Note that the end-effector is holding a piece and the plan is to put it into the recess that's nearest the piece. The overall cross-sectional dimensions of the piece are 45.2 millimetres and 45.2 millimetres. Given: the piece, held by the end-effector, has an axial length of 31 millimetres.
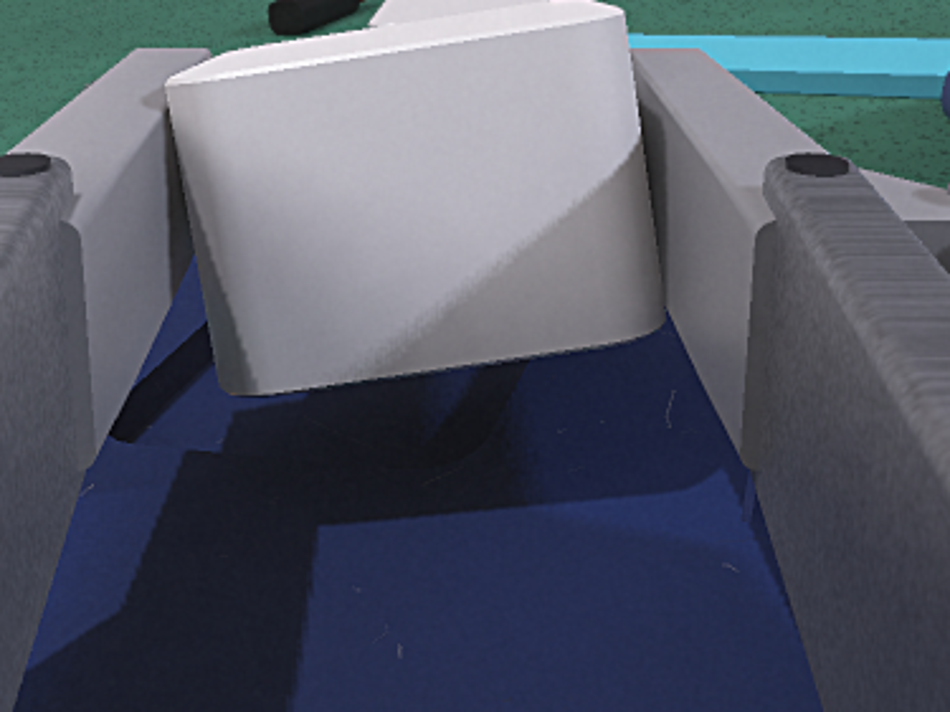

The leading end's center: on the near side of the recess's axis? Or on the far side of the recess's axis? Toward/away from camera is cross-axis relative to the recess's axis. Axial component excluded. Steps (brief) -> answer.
Leading end at (441, 309), recess at (342, 358)
Gap along the axis ≈ 12.2 mm
Pushed straight in, it lands at (451, 407)
Its miss has a component of 62.1 px to the near side
Scale that way ≈ 3.82 px/mm
Offset = 62.1 / 3.82 = 16.3 mm
Answer: near side
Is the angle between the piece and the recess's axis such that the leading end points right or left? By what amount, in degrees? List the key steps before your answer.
Leading end at (441, 309)
30 mm back along its center line: (399, 45)
If it were straight, that would be at (414, 49)
The difference has a component of 12.5 px left
At about 9.25 px/mm, that's 12.5 / 9.25 = 1.4 mm
Its top leans asin(1.4 / 30) = 3° that way, so its leading end points right
Answer: 3 deg right
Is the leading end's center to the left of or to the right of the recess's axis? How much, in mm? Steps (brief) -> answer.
Leading end at (441, 309), recess at (342, 358)
Gap along the axis ≈ 12.2 mm
Pushed straight in, it lands at (451, 407)
Its miss has a component of 102.4 px right
Scale that way ≈ 8.29 px/mm
Offset = 102.4 / 8.29 = 12.4 mm
Answer: 12.4 mm right
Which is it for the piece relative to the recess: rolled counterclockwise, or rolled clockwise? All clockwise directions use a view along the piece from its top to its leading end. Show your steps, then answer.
Across its leading end, its midline runs from (247, 338) to (636, 279)
Matched to the recess, that would run from (266, 318) to (635, 298)
So it's rolled about 19° counterclockwise
Answer: counterclockwise
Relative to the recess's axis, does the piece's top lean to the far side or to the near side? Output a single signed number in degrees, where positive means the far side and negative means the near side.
9
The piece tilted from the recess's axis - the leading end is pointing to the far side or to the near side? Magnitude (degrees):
9 deg to the near side
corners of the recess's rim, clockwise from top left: (76, 438), (256, 276), (567, 289), (467, 475)
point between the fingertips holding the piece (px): (417, 130)
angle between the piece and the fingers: 98 deg
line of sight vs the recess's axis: 64 deg
